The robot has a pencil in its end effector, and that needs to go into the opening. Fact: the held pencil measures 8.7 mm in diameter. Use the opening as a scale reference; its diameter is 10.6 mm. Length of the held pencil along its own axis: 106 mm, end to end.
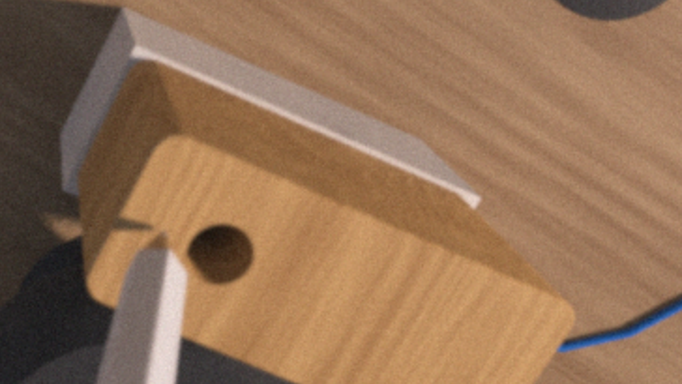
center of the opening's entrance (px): (220, 254)
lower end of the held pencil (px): (163, 232)
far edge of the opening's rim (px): (229, 283)
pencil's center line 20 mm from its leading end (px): (153, 289)
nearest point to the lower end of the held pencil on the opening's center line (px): (221, 258)
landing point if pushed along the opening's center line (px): (162, 229)
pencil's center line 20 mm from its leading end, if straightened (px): (180, 298)
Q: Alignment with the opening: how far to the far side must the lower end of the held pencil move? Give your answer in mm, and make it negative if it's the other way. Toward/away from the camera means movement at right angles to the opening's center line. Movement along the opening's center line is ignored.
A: +7.0
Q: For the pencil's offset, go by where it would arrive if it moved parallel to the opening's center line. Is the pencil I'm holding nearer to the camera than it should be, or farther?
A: It's nearer than it should be.
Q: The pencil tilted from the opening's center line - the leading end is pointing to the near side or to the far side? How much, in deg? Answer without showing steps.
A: 7 degrees to the far side
